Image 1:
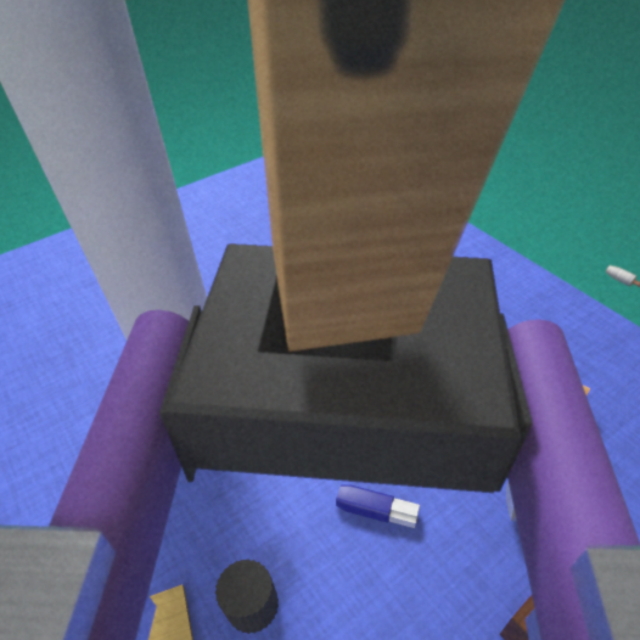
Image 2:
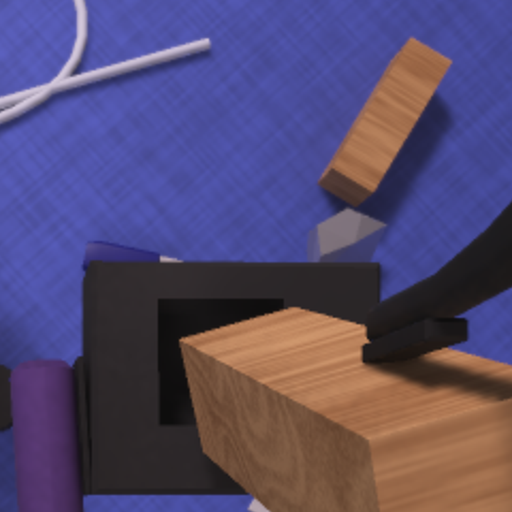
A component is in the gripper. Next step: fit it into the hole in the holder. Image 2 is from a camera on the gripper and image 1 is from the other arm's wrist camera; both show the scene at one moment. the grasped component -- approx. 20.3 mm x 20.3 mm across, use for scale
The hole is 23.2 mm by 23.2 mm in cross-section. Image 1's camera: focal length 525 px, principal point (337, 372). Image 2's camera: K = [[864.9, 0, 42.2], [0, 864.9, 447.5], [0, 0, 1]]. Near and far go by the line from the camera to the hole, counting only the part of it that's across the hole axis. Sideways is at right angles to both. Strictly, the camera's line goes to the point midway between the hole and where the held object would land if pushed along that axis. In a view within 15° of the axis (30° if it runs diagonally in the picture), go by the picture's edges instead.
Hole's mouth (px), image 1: (332, 309)
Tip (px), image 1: (343, 285)
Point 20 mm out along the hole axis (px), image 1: (332, 211)
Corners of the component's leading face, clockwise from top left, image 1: (271, 240), (391, 226), (419, 332), (289, 351)
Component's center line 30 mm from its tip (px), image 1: (361, 134)
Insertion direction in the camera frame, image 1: [0.00, 0.65, 0.76]
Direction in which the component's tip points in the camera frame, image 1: [-0.05, 0.39, 0.92]
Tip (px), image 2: (247, 380)
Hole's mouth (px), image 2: (221, 362)
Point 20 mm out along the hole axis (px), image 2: (252, 345)
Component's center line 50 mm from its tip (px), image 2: (397, 461)
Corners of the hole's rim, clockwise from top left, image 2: (157, 298), (283, 299), (285, 425), (158, 425)
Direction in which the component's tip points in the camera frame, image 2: [-0.12, -0.26, 0.96]
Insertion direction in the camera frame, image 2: [-0.04, 0.03, 1.00]
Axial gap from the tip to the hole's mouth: 9.5 mm
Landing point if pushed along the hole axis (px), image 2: (233, 386)
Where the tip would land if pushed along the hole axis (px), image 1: (342, 327)

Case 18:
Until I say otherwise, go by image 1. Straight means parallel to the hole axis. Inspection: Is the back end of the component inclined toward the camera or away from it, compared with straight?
The back end is inclined 18° toward the camera.

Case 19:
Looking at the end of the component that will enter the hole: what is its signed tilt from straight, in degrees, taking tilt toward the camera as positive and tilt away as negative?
-18°

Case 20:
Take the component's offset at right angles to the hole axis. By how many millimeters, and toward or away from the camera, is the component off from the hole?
4.6 mm toward the camera.

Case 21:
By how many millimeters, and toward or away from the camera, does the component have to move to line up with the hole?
4.6 mm away from the camera.

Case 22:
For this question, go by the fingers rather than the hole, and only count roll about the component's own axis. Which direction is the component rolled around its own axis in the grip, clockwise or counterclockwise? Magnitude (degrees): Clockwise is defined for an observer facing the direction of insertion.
Counterclockwise, 17°

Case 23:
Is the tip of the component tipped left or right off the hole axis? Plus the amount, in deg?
Left, 3°

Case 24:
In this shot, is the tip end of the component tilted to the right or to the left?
It's tilted to the left.

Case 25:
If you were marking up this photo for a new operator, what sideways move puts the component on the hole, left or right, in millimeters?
Left, 1.7 mm

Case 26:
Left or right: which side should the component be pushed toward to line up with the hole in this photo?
left

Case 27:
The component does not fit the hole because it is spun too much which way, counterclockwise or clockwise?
counterclockwise

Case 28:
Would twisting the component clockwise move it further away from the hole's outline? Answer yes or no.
No
